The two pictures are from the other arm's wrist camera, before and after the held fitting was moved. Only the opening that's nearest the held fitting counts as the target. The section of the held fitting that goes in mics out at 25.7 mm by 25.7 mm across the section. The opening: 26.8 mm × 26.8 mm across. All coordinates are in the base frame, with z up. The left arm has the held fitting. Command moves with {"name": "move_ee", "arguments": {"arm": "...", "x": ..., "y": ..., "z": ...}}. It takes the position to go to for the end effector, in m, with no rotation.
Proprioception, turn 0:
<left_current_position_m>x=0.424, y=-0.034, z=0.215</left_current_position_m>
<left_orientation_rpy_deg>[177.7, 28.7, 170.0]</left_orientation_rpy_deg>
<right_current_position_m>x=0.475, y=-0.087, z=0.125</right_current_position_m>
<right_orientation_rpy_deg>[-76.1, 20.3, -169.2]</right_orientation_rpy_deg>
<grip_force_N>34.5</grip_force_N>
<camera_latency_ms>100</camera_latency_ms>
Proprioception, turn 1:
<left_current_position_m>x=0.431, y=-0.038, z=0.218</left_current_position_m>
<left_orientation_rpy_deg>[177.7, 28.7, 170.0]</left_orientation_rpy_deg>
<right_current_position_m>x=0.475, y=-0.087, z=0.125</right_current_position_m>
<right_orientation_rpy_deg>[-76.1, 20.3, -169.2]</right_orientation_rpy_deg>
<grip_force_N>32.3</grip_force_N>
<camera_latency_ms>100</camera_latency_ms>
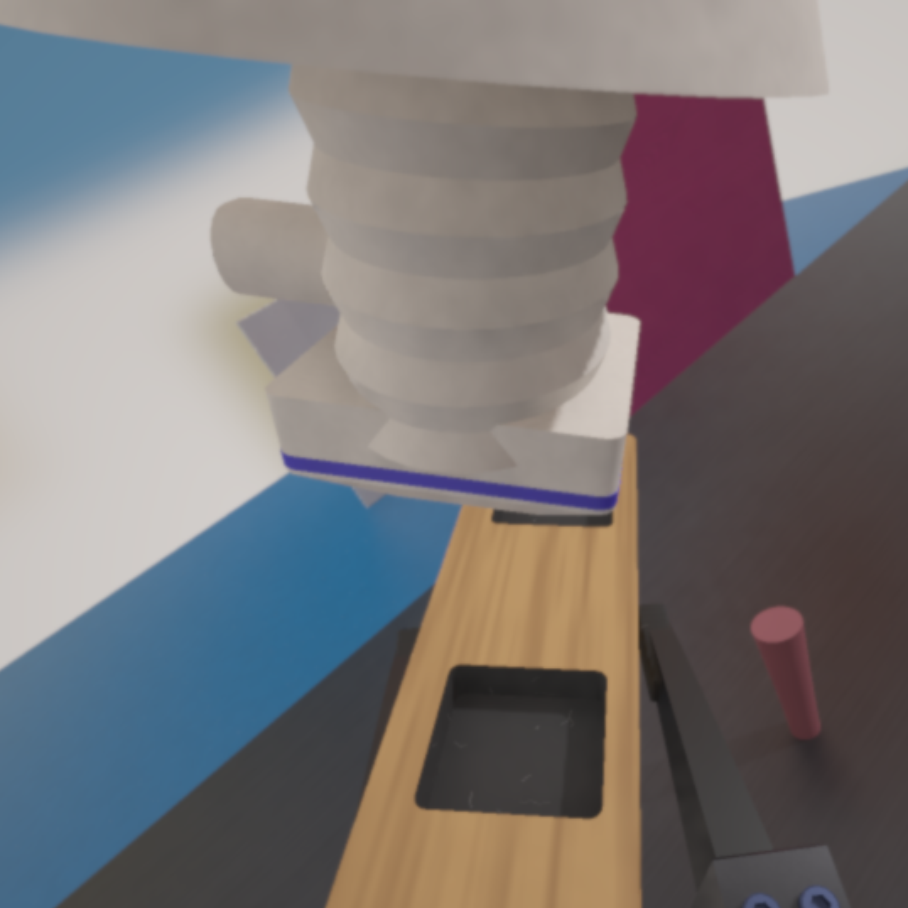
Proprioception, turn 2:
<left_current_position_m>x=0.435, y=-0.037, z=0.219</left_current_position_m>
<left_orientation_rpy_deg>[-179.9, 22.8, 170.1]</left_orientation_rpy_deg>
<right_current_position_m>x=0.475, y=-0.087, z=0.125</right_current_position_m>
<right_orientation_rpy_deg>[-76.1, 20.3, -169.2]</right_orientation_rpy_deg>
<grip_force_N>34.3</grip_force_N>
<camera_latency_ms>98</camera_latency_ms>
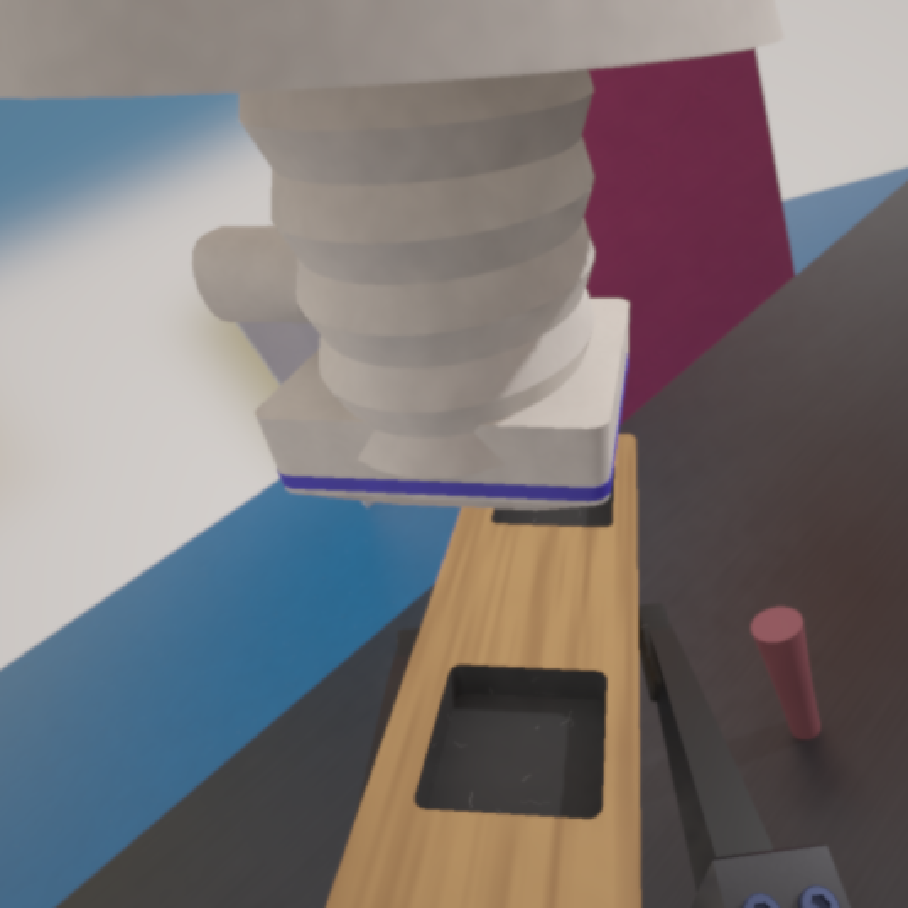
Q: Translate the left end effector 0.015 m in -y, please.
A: {"name": "move_ee", "arguments": {"arm": "left", "x": 0.435, "y": -0.052, "z": 0.219}}
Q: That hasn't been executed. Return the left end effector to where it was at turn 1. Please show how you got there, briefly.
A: Now at x=0.435, y=-0.037, z=0.219
Move by x=-0.004, y=-0.001, z=-0.001
x: 0.435 - 0.004 = 0.431
y: -0.037 - 0.001 = -0.038
z: 0.219 - 0.001 = 0.218
Final answer: {"name": "move_ee", "arguments": {"arm": "left", "x": 0.431, "y": -0.038, "z": 0.218}}
